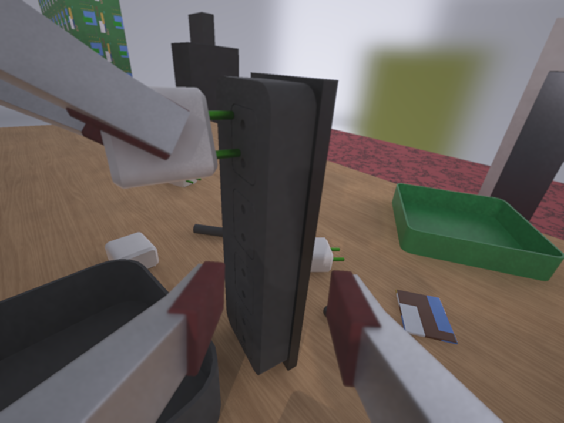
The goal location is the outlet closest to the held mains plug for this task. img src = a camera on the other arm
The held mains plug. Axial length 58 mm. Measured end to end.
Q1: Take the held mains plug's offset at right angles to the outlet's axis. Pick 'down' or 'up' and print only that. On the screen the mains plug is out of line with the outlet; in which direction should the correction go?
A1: down

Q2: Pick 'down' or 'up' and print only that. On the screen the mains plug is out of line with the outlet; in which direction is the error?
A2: up

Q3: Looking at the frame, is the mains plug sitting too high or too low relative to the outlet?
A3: Too high

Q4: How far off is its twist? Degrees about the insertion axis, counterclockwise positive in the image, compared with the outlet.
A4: +23

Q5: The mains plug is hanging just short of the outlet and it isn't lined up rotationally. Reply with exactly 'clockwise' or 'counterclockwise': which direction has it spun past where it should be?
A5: counterclockwise

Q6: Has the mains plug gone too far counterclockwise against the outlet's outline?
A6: Yes

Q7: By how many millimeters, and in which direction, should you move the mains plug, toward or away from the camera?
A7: 7 mm toward the camera

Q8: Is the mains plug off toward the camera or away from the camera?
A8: away from the camera
